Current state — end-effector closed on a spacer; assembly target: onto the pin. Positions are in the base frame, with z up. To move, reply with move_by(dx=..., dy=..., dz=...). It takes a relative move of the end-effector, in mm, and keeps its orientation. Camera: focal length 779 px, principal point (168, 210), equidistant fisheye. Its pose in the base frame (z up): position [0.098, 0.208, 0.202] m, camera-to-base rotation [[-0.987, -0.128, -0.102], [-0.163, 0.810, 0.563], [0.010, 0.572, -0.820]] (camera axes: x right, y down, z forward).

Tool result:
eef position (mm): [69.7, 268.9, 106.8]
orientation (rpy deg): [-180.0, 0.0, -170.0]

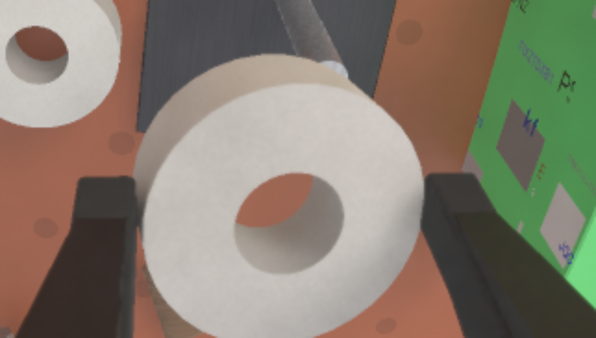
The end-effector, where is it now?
[69.7, 268.9, 106.8]
